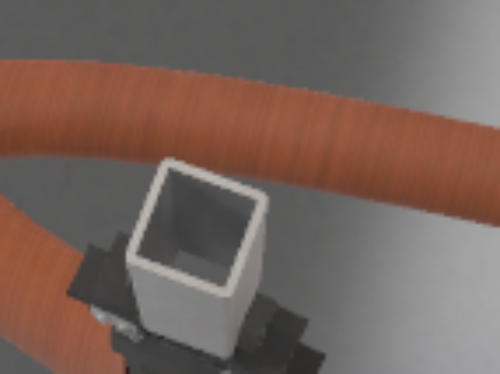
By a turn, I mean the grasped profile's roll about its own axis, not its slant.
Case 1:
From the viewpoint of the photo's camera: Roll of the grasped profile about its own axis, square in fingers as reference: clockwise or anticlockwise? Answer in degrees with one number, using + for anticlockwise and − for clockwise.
5
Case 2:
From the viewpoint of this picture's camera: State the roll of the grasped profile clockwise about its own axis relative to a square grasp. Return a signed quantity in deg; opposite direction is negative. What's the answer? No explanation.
-5
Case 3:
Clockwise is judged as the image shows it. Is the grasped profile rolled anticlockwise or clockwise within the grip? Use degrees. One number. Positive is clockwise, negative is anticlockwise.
-5
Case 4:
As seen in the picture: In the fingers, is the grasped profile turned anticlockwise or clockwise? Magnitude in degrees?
anticlockwise, 5°
